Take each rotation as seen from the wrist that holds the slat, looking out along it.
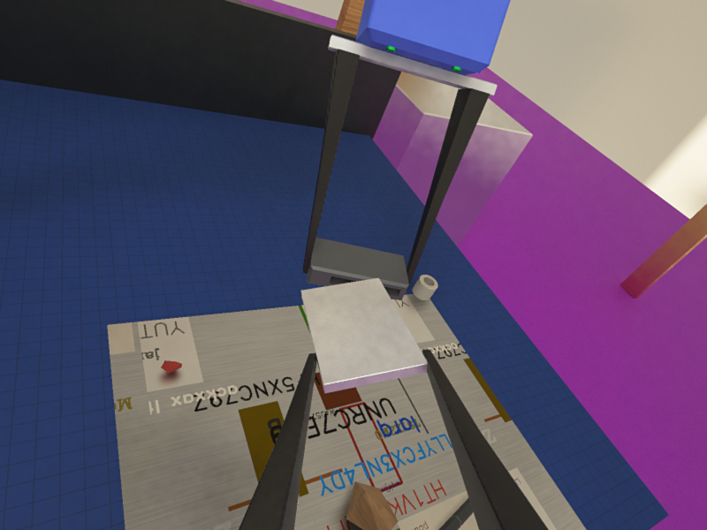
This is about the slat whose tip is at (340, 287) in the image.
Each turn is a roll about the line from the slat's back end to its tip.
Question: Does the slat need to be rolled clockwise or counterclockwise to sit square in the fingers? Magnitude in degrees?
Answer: 1° clockwise
